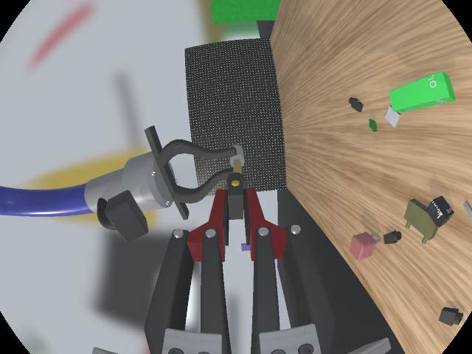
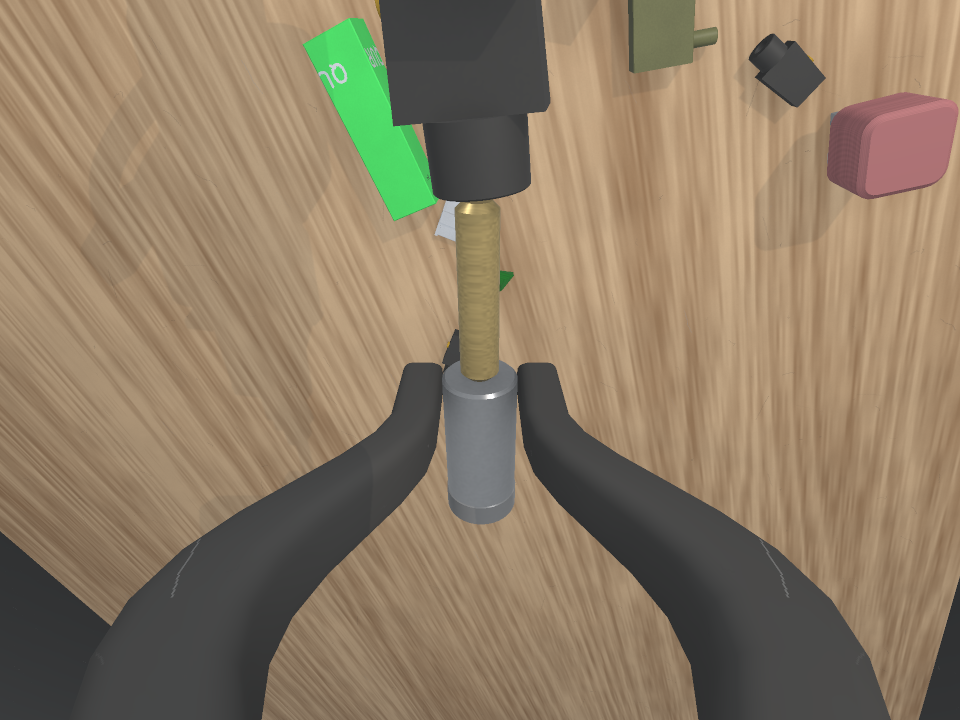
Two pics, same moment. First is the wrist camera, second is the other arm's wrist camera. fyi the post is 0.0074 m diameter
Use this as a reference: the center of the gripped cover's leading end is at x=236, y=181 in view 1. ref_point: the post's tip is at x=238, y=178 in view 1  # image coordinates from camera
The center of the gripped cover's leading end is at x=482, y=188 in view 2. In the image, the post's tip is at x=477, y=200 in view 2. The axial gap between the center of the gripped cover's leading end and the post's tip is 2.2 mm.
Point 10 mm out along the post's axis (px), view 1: x=238, y=185
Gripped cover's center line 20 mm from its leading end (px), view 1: x=236, y=193
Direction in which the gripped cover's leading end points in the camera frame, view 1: [0.00, -0.40, 0.92]
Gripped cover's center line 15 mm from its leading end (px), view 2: x=470, y=77
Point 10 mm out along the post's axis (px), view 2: x=476, y=131
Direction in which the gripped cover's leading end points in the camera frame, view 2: [0.11, 0.85, 0.52]
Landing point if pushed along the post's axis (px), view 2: x=482, y=203
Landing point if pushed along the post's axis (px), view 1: x=236, y=179
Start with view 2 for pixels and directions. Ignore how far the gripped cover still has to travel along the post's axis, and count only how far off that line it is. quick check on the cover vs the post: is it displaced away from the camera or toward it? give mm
toward the camera, 1.8 mm
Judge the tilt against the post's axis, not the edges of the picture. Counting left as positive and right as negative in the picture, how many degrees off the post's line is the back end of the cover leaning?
5.5°
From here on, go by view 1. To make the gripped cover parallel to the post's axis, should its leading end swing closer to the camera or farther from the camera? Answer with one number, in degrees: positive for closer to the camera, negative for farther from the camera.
+5.4
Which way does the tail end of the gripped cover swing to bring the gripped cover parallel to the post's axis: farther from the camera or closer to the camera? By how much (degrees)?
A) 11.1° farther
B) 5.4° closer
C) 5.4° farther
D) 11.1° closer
C
